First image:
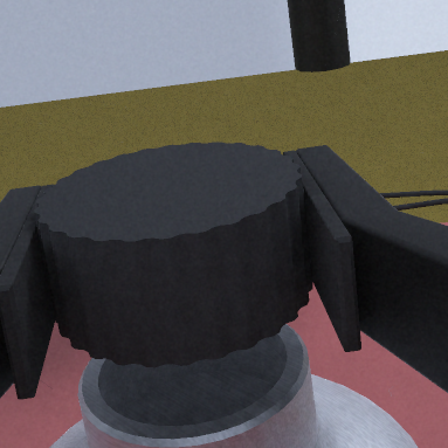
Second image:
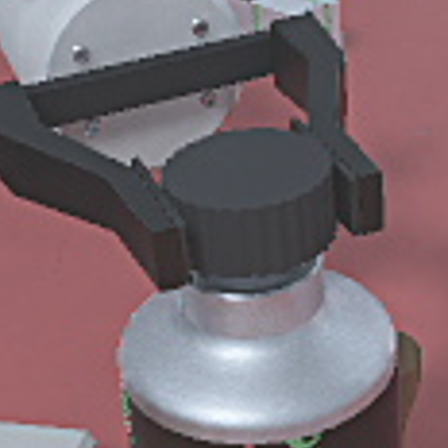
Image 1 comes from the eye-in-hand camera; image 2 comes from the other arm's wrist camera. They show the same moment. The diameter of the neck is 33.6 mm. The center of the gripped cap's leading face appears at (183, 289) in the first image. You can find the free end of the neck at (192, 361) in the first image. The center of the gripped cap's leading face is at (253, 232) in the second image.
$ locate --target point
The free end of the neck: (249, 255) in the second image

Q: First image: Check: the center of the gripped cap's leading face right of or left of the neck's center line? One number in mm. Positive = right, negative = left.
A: 0.5
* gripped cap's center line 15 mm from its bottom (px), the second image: (247, 173)
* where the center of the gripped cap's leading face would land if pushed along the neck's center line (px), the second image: (255, 265)
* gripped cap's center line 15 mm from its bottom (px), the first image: (169, 195)
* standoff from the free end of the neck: 9.1 mm
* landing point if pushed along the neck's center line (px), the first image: (192, 343)
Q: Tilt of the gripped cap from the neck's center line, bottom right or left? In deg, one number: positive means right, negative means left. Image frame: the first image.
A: -1
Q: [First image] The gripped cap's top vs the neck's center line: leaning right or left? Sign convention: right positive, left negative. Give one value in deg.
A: 1
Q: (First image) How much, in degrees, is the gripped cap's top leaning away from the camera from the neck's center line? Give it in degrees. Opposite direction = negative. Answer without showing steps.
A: -1
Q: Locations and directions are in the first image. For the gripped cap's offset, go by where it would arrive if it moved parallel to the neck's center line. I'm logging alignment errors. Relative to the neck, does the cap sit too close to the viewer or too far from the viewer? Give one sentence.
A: It sits too far from the viewer.
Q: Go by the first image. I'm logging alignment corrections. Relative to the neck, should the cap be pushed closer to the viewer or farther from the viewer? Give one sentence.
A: It should be pushed closer to the viewer.
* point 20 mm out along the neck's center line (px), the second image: (243, 180)
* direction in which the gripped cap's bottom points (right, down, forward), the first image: [0.13, 0.97, 0.22]
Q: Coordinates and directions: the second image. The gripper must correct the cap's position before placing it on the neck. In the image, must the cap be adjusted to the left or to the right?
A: To the left
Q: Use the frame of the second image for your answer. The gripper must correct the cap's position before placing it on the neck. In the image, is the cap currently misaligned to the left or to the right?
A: To the right
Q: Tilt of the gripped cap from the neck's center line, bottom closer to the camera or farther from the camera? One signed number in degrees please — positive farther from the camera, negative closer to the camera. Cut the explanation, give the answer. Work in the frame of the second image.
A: -1
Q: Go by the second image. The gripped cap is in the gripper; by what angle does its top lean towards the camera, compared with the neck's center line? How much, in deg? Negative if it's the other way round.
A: -1
